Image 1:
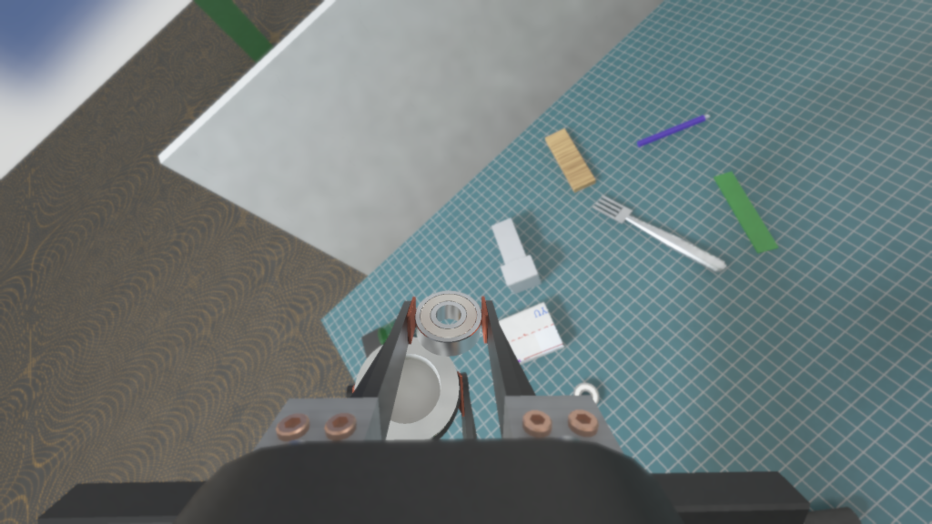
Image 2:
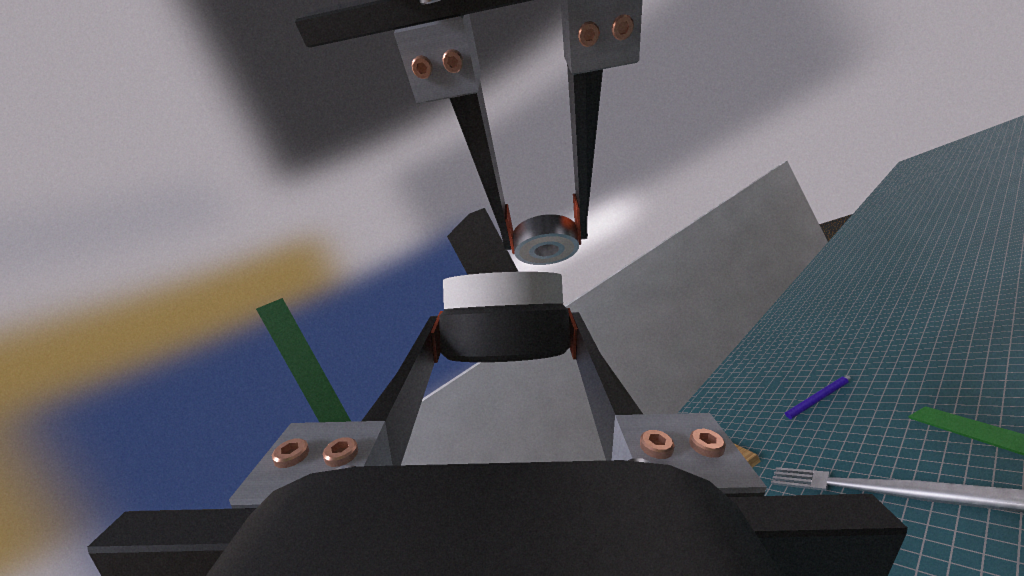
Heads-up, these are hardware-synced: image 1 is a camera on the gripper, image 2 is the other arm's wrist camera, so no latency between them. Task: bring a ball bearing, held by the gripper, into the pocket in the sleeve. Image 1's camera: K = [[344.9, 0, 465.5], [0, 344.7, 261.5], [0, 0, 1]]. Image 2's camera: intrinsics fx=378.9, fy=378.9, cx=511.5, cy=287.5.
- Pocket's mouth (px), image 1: (407, 387)
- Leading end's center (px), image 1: (448, 328)
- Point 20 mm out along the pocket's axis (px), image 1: (404, 374)
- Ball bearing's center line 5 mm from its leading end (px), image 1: (448, 319)
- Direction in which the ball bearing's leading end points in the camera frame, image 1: [-0.02, 0.75, 0.66]
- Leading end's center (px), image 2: (546, 250)
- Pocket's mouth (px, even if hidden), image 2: (502, 278)
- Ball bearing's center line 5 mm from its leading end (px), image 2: (545, 238)
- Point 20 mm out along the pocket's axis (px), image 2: (499, 217)
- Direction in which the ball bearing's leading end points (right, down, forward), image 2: [0.08, 0.92, -0.39]
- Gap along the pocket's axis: 11 mm
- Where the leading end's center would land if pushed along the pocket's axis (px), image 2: (548, 280)
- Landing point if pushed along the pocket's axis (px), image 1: (447, 338)
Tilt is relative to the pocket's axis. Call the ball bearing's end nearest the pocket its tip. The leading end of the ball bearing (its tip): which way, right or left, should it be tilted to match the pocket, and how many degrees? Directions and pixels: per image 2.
Left, 3°
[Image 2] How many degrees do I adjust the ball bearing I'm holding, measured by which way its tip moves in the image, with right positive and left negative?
-3°
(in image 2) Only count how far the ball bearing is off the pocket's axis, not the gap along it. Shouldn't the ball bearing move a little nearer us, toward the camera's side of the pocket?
Yes
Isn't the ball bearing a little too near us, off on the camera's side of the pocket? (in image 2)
No
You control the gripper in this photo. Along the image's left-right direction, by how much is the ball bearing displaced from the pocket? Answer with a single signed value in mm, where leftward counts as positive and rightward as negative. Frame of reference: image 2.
-16 mm
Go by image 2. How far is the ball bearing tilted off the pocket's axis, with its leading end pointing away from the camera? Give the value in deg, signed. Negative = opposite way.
-19
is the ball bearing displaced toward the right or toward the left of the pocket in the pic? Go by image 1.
toward the right
